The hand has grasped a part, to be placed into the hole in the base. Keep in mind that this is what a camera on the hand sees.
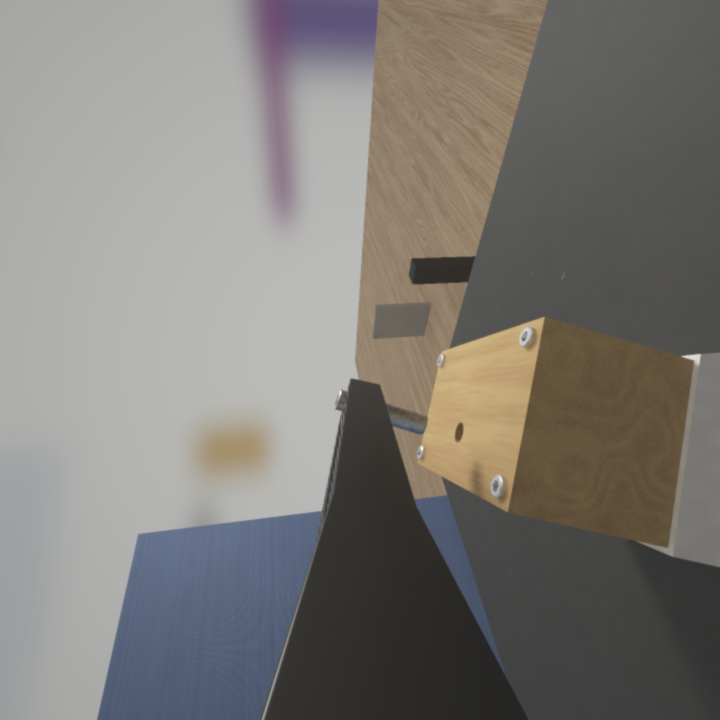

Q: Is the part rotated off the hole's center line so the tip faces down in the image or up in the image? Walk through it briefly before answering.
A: Tip at [423, 425]
30 mm back along its center line: [340, 400]
If it were straight, that would be at [339, 404]
The difference has a component of 4.5 px up in the image
At about 3.0 px/mm, that's 4.5 / 3.0 = 1.5 mm
Its back end leans asin(1.5 / 30) = 3° that way, so its tip points down in the image
So: down
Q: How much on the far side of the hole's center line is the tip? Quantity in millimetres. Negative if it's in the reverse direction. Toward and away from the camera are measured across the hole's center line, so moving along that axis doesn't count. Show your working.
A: Tip at [423, 425], hole at [459, 432]
Gap along the axis ≈ 17.9 mm
Pushed straight in, it lands at [471, 436]
Its miss has a component of 13.4 px toward the camera
Scale that way ≈ 1.1 px/mm
Offset = 13.4 / 1.1 = 12.2 mm
So: -12.2
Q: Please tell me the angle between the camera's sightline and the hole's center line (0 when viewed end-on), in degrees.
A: 68°
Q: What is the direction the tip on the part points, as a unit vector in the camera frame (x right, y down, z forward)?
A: [0.94, 0.30, 0.14]
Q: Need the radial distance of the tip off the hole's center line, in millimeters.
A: 12.2 mm
